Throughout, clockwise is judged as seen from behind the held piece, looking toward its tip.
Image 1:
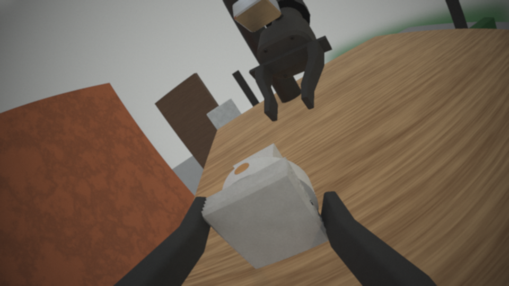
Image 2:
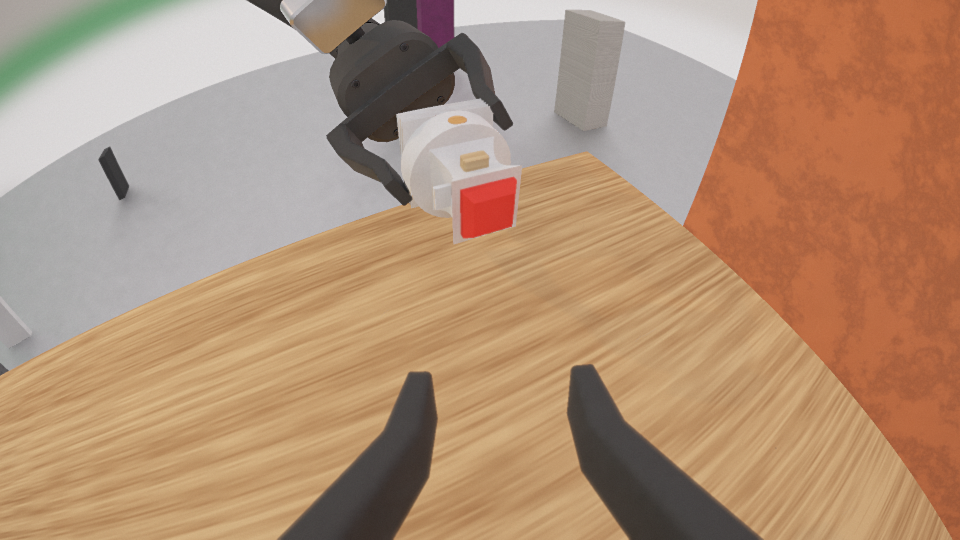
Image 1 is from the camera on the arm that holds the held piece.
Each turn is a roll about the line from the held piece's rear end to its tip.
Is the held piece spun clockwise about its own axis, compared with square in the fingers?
No
